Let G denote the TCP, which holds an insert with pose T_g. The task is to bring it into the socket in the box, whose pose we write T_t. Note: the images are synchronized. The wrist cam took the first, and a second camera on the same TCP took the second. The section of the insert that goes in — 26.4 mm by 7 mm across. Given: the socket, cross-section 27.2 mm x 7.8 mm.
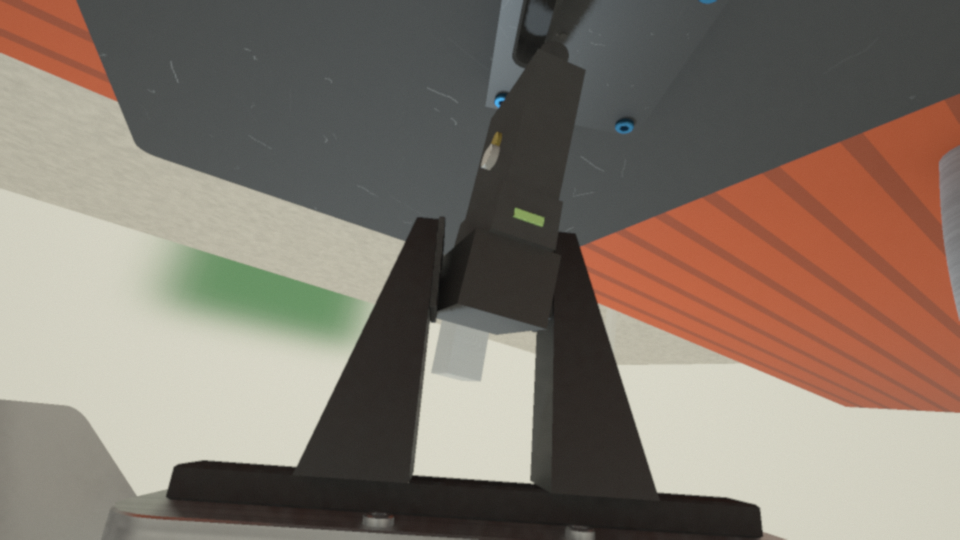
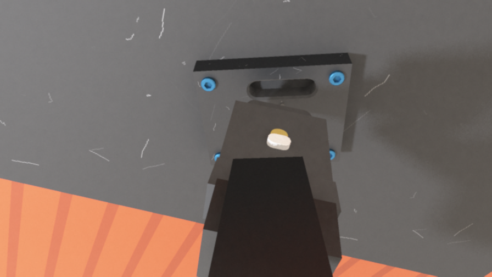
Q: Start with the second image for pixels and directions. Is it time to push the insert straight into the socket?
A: Not yet. Tilt the insert's rear end 5 degrees right and 3 degrees away from the camera, pivoting on its tip. Turn it 14 degrees counterclockwise, as seen from its rear end. Move the insert 2.2 mm right and 2.8 mm toward the camera. Then guide it straight in.
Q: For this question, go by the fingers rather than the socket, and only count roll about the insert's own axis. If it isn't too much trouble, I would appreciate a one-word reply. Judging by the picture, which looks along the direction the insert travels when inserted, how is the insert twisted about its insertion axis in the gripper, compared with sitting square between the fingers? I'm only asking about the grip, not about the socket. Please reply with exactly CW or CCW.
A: CW
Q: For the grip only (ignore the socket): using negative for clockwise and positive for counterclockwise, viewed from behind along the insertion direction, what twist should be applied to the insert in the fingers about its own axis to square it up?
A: 13°
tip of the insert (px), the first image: [538, 73]
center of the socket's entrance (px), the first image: [535, 29]
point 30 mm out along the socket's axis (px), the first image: [519, 123]
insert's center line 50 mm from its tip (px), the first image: [496, 252]
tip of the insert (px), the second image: [278, 112]
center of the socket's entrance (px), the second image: [282, 89]
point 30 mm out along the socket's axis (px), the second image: [286, 136]
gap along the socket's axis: 11.9 mm
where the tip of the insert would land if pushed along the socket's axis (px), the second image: [277, 95]
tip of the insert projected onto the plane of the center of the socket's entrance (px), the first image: [544, 37]
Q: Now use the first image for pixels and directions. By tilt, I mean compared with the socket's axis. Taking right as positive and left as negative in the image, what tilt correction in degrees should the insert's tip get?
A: -3°
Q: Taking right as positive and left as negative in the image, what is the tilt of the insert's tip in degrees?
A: 3°
